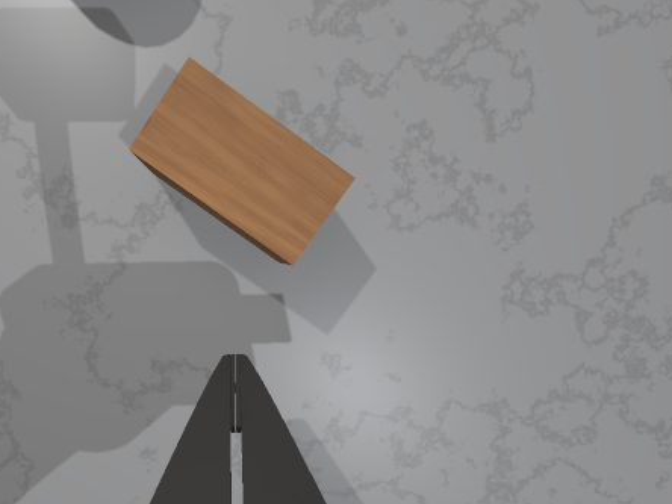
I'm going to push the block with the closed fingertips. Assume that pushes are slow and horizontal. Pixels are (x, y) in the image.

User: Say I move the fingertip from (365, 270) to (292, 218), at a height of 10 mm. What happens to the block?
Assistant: It slides along with almost no turn.
